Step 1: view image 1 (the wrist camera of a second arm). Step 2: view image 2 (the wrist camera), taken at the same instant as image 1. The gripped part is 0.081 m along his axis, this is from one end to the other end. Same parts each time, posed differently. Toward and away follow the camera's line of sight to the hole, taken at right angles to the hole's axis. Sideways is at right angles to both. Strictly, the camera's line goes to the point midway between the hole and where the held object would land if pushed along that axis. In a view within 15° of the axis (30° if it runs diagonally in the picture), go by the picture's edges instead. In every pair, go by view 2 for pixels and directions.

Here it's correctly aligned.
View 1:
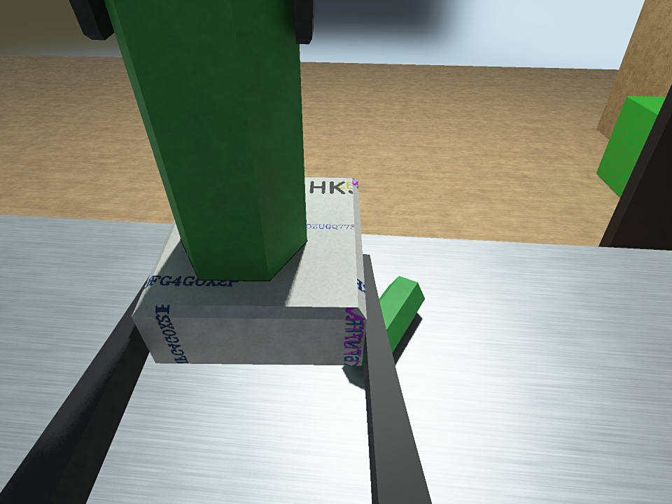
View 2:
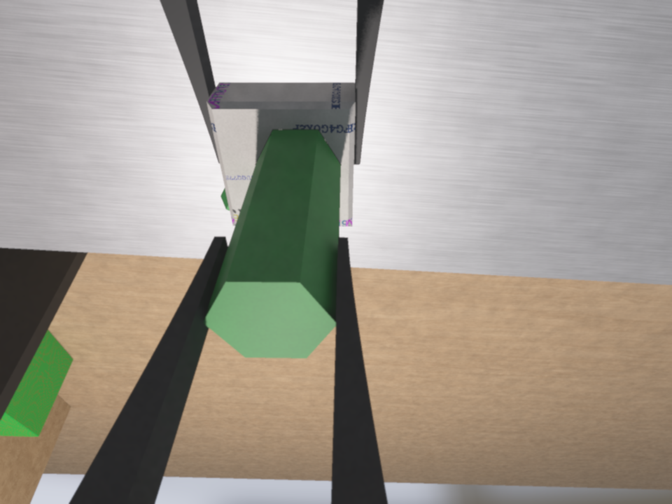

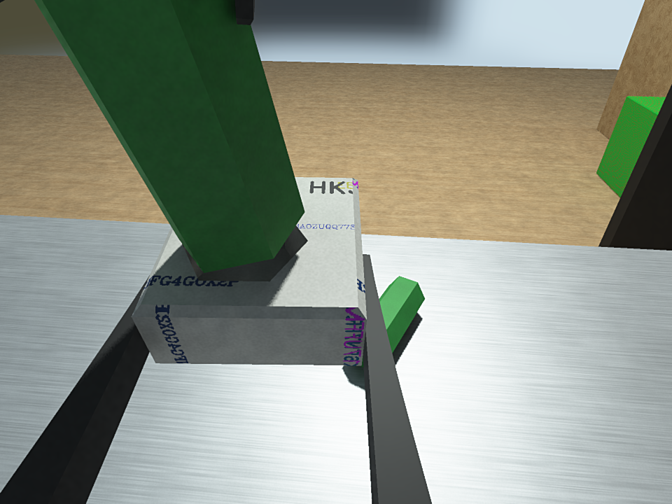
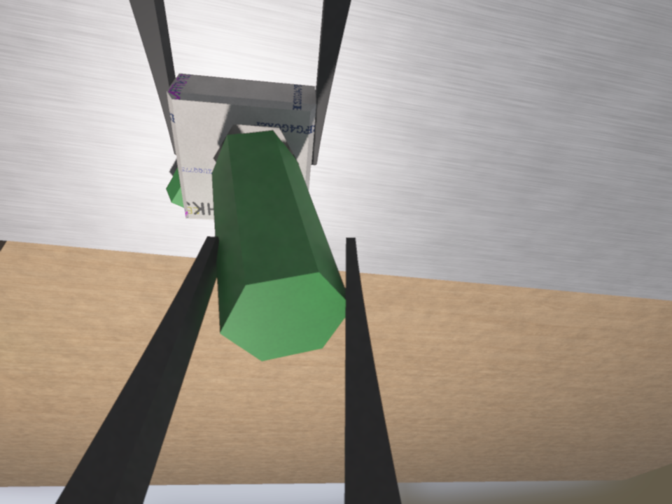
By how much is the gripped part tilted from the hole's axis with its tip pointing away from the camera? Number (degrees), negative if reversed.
3
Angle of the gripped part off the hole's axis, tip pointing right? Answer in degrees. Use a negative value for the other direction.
-10
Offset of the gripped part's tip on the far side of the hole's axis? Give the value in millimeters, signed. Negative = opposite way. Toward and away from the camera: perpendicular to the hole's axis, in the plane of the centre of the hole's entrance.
0
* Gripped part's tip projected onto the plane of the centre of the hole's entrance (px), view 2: (256, 161)

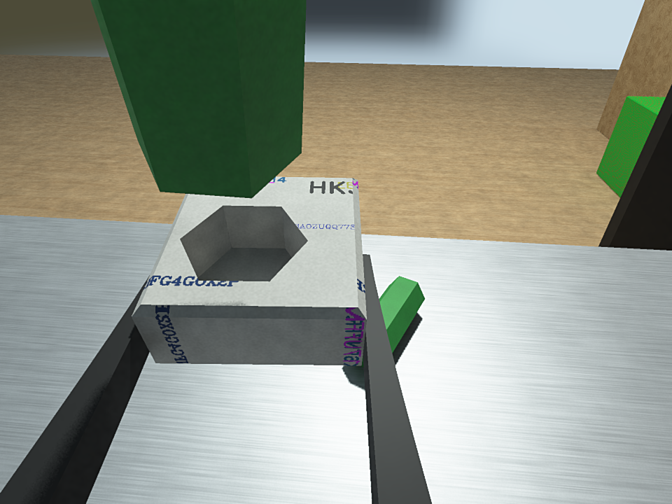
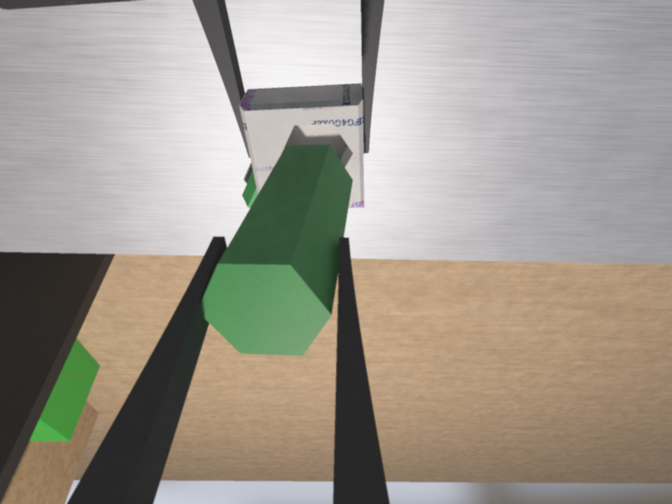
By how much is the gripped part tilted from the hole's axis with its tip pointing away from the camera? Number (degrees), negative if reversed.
6
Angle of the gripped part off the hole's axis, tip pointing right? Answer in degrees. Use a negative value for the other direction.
5
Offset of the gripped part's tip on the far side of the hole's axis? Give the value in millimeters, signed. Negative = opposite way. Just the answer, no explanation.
-5
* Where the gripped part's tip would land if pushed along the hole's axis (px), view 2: (315, 145)

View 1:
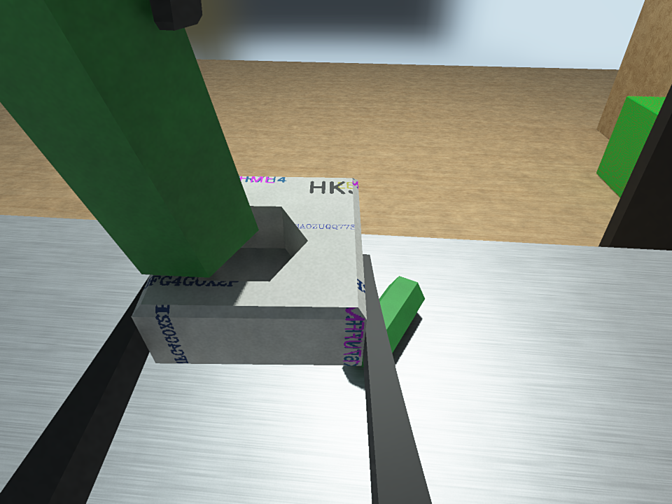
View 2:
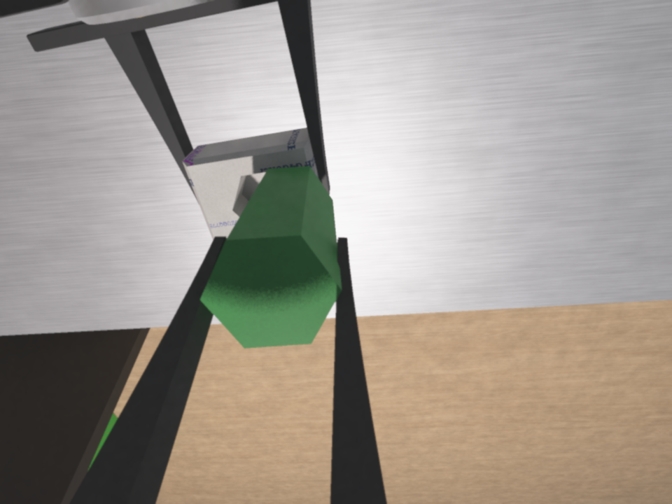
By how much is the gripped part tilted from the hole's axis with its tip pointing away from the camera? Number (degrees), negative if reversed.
11
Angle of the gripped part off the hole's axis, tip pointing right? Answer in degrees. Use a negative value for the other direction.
-1
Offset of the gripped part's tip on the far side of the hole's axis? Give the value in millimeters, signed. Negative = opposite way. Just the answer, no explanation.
-8
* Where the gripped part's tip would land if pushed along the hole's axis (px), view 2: (294, 196)

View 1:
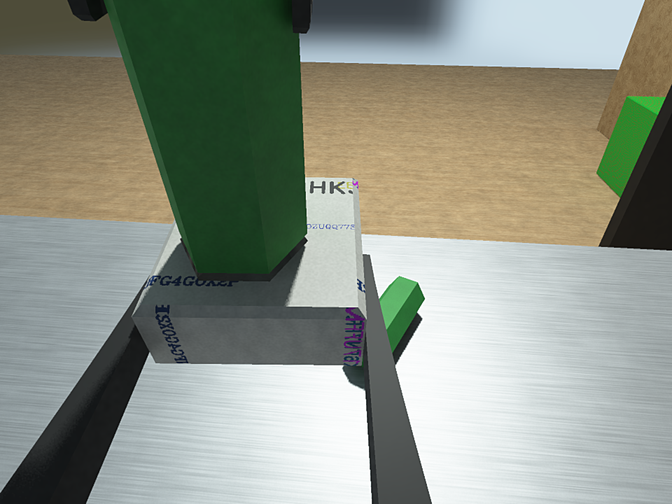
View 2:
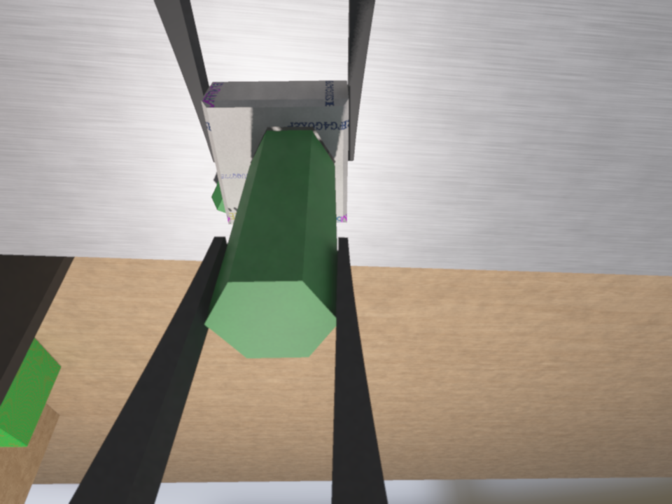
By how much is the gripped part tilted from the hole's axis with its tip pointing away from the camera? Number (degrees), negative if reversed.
0
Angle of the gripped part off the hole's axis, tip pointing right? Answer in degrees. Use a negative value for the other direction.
0
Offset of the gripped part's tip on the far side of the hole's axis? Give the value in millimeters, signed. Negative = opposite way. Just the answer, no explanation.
0
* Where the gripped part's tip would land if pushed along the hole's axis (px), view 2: (292, 162)

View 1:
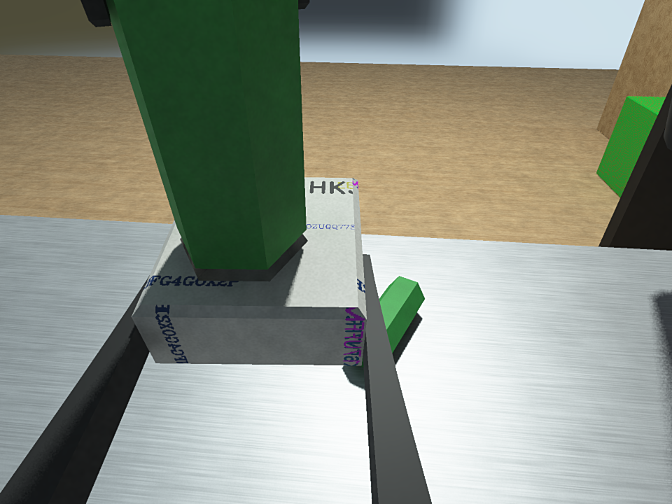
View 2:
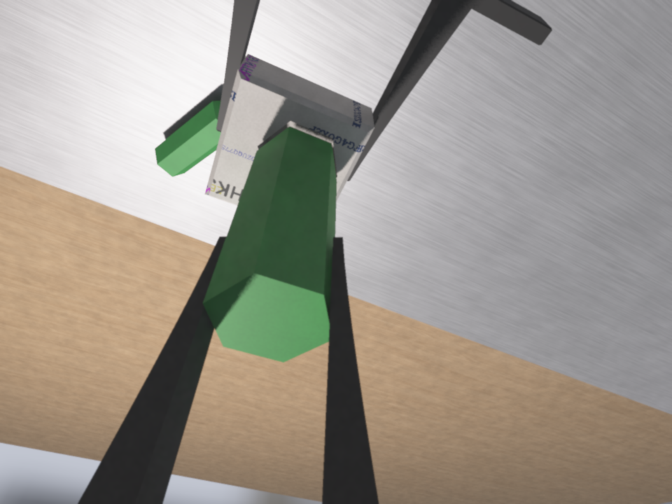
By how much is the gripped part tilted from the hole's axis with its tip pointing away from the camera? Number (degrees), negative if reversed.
0
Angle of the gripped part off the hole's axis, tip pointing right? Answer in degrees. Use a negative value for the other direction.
0
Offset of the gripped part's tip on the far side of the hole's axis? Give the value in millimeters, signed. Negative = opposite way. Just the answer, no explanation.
0
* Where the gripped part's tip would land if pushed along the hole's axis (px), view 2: (298, 162)
